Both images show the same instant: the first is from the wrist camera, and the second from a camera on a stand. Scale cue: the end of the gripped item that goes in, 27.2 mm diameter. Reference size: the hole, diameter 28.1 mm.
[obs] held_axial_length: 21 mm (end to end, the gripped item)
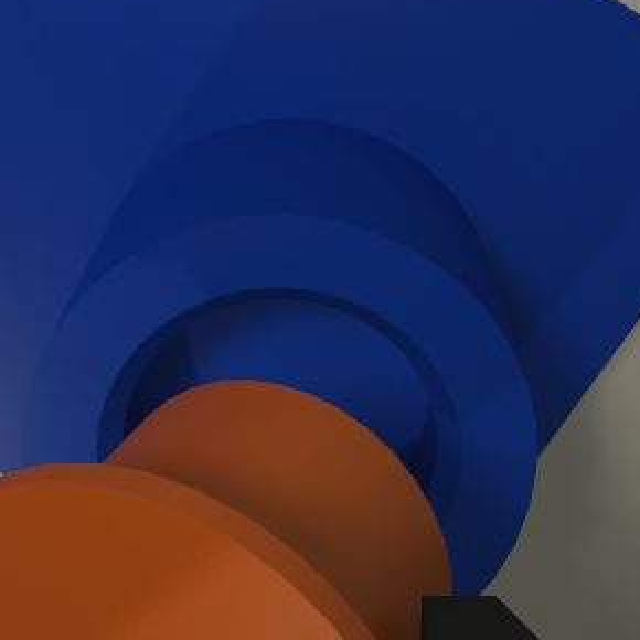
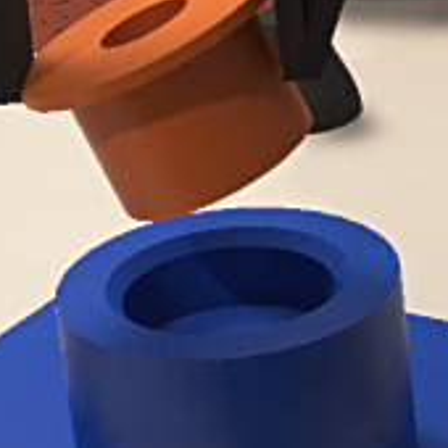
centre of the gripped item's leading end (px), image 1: (274, 550)
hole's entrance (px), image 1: (279, 457)
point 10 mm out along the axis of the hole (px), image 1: (273, 531)
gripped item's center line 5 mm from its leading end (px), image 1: (246, 594)
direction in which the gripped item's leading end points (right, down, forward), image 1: [0.35, -0.19, 0.92]
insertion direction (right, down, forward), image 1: [0.00, -0.20, 0.98]
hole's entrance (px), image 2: (226, 277)
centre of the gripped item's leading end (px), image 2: (217, 162)
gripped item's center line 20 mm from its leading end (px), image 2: (147, 30)
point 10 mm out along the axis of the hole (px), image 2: (218, 206)
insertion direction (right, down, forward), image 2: [0.12, 0.96, 0.24]
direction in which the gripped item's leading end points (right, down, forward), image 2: [0.46, 0.87, 0.18]
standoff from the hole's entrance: 15.2 mm
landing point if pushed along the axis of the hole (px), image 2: (230, 270)
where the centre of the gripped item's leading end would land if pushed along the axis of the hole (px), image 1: (283, 435)
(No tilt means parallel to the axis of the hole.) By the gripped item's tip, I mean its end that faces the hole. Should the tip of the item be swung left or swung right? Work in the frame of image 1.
It should be swung left.
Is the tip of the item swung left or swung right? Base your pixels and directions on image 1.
It's swung right.
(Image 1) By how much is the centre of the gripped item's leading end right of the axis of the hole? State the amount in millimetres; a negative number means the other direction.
0.2
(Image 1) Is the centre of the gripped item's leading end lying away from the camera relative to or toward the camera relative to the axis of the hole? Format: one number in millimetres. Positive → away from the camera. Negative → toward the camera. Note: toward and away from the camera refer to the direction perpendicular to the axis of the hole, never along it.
-2.2
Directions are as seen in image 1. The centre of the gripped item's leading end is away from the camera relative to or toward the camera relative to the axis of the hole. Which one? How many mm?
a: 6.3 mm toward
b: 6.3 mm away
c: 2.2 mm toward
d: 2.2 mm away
c
